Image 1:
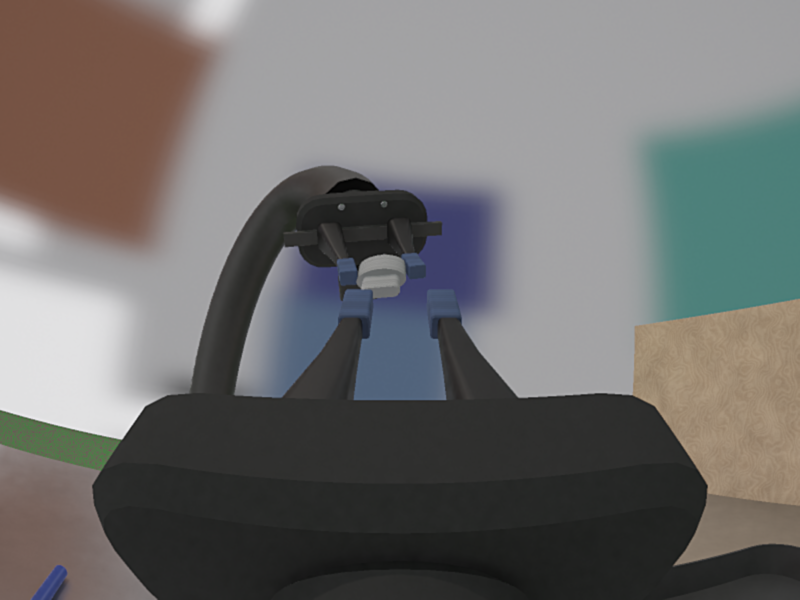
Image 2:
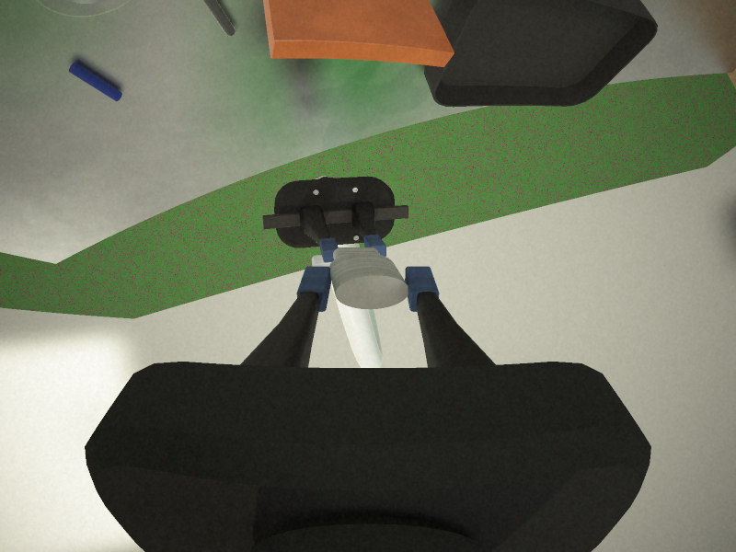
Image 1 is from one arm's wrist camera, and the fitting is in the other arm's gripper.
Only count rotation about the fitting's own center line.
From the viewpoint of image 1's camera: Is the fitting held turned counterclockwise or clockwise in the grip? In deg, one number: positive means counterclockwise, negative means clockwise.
5
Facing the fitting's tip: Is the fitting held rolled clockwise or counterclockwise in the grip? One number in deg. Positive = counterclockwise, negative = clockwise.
5
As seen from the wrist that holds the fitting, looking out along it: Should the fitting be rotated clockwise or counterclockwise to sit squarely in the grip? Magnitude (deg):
counterclockwise, 5°
